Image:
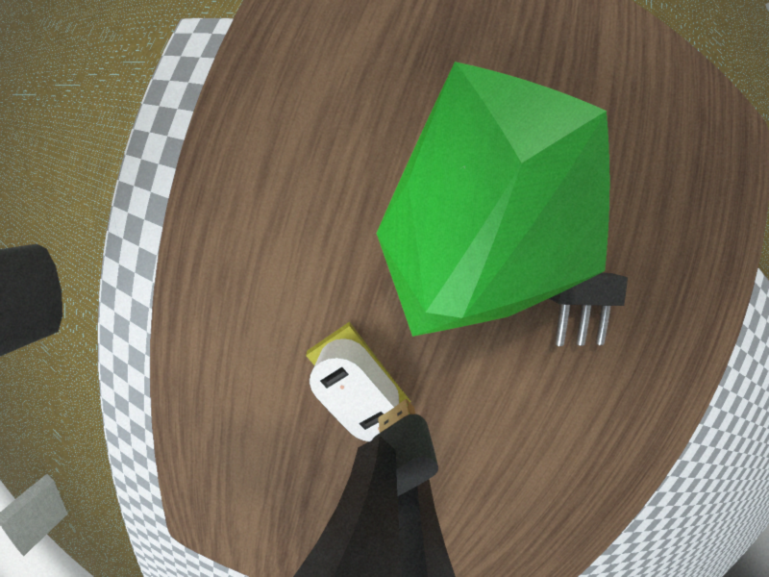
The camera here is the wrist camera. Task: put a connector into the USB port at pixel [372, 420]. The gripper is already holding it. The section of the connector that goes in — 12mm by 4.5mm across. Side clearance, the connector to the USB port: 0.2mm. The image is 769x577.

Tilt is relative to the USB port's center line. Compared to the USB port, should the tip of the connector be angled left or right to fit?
Right.

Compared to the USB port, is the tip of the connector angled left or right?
Left.

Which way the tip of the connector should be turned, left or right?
It should be turned to the right.

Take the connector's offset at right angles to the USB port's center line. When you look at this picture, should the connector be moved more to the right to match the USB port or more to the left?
left

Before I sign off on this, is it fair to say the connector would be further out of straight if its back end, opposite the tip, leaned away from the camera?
No

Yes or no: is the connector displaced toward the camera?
Yes

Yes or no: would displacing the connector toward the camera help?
No

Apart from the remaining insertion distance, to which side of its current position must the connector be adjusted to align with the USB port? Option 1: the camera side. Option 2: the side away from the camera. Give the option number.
2
